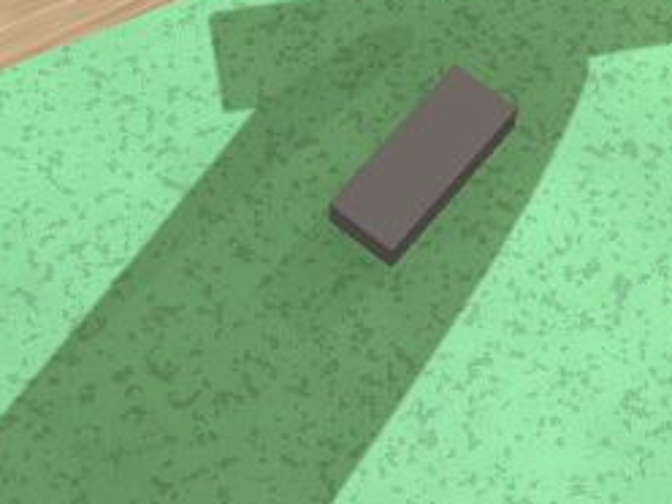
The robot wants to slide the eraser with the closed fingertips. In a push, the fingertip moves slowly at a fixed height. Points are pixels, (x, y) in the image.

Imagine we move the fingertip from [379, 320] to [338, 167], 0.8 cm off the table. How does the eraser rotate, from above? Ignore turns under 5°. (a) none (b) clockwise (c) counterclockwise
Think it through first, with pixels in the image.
In the image, it goes mostly up.
The center of mass is at [423, 164].
The push's line passes left of the center of mass.
Pushing up, left of the center of mass, turns it clockwise.
Answer: b
